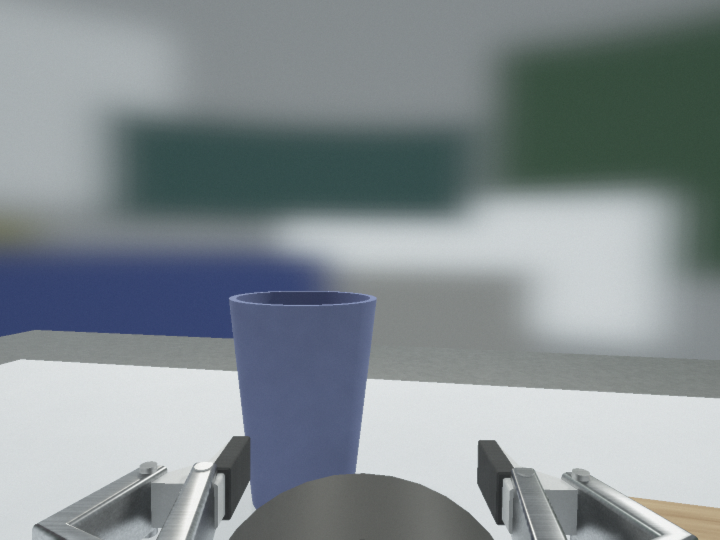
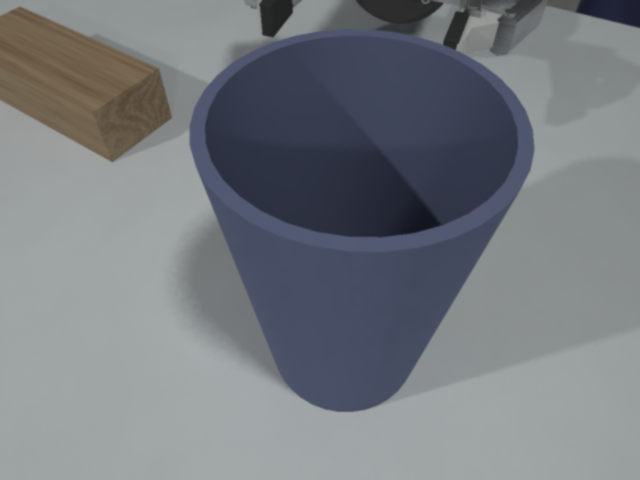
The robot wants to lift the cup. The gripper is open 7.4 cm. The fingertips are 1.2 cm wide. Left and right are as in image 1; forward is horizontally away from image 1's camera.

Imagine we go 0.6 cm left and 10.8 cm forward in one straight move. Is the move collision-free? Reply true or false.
false
